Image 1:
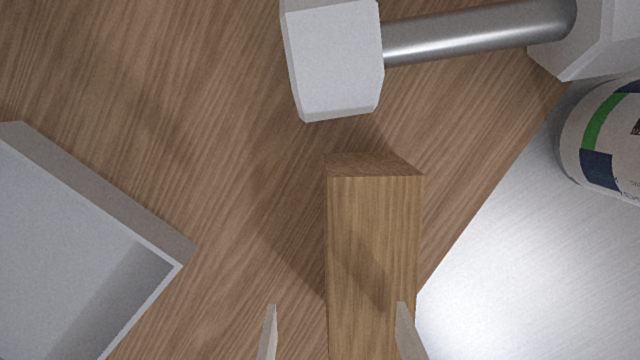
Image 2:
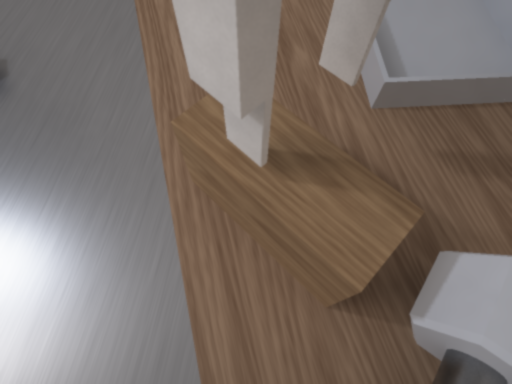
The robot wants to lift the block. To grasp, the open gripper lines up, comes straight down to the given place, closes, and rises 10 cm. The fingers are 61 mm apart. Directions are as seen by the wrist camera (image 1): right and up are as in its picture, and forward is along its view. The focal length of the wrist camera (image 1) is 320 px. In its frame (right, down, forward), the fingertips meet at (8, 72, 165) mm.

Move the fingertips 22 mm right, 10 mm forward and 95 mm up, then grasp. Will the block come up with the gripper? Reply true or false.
false
